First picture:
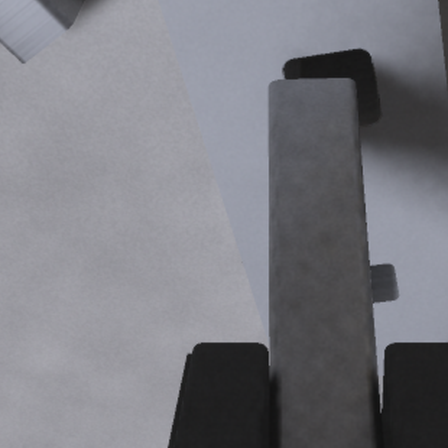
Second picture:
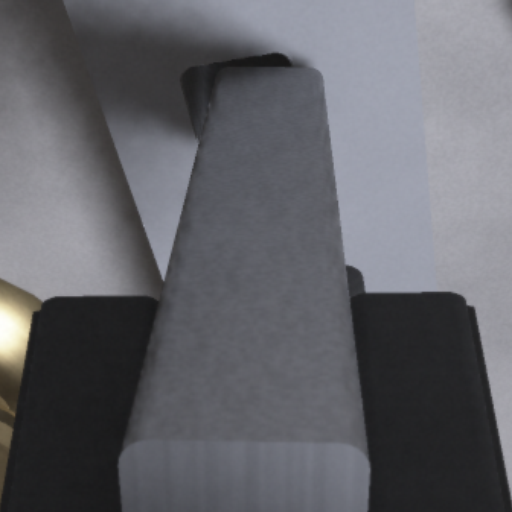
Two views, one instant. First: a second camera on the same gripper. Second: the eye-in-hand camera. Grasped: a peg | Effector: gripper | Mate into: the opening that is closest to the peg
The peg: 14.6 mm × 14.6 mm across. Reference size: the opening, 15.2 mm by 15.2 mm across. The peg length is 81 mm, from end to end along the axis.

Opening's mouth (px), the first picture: [332, 93]
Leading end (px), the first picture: [312, 108]
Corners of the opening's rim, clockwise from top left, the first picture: [280, 61], [369, 47], [382, 123], [298, 135]
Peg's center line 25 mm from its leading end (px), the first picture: [317, 230]
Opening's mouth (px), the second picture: [243, 106]
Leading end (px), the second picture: [269, 119]
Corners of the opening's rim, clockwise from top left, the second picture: [178, 70], [288, 51], [305, 141], [202, 157]
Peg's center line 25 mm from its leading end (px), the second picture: [265, 188]
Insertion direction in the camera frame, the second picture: [-0.02, -0.68, 0.73]
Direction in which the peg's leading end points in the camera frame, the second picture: [0.03, -0.44, 0.90]
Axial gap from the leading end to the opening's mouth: 4.0 mm
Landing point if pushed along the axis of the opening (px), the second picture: [268, 102]
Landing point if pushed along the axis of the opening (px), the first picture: [313, 96]
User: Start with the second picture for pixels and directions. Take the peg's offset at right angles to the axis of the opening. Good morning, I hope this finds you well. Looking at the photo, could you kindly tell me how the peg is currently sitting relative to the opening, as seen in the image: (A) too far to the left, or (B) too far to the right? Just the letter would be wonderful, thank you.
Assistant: B
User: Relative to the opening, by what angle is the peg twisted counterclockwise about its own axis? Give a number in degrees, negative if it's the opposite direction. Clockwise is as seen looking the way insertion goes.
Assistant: -10
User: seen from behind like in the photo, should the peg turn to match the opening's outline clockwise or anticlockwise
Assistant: anticlockwise
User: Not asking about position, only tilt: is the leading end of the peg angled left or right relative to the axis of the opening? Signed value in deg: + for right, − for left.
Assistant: 2
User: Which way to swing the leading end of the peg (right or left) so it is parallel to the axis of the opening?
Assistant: Left
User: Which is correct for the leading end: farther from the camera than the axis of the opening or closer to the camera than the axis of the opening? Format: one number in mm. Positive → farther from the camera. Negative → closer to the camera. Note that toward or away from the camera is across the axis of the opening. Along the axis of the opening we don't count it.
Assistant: -0.6
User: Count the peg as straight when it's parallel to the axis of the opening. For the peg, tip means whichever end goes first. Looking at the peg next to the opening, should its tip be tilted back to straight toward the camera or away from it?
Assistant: Its tip should be tilted back toward the camera.
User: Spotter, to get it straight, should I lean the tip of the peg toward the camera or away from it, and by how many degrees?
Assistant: Toward the camera, 17°
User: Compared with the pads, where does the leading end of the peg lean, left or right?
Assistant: Right
